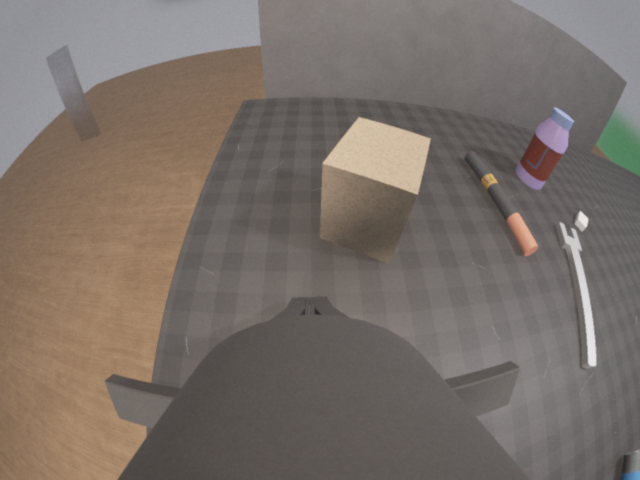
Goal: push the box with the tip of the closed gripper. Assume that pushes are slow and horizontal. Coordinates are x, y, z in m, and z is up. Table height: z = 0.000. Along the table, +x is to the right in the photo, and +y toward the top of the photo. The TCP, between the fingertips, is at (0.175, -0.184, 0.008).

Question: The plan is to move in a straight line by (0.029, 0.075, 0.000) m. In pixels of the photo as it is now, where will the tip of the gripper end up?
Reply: (348, 217)

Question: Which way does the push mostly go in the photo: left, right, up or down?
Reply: up

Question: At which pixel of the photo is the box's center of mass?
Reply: (375, 188)

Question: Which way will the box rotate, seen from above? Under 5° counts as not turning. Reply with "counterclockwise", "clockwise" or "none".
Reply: clockwise
